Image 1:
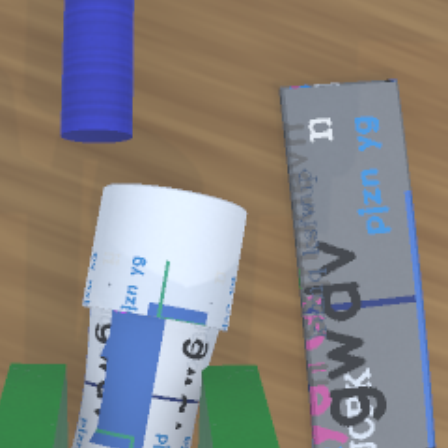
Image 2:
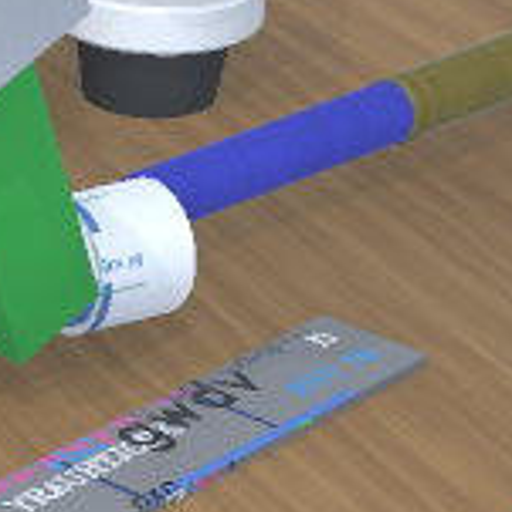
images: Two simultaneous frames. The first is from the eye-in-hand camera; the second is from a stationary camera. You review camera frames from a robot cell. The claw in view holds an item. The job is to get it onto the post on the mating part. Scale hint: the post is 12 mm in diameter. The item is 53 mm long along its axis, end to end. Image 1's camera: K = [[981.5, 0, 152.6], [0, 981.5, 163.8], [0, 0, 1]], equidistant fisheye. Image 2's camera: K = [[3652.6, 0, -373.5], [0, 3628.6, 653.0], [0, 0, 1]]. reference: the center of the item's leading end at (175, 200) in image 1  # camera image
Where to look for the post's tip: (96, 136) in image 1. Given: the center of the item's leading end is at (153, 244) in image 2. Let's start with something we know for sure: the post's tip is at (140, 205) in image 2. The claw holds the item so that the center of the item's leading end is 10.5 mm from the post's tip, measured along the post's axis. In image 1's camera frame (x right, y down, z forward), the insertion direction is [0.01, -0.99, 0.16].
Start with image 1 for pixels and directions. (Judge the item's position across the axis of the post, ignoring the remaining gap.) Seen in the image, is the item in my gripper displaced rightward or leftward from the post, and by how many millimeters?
Rightward, 13.1 mm

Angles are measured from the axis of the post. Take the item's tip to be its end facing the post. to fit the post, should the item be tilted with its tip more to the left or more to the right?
left

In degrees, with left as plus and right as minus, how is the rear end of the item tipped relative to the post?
+10°
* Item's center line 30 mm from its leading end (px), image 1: (143, 381)
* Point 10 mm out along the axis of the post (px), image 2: (101, 220)
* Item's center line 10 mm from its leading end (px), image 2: (107, 256)
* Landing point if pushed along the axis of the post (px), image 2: (195, 228)
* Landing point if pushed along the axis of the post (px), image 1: (175, 137)

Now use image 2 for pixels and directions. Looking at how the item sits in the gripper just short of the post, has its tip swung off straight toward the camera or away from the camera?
Its tip has swung 7° toward the camera.

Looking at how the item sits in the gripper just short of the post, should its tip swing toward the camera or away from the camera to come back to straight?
Its tip should swing 7° away from the camera.
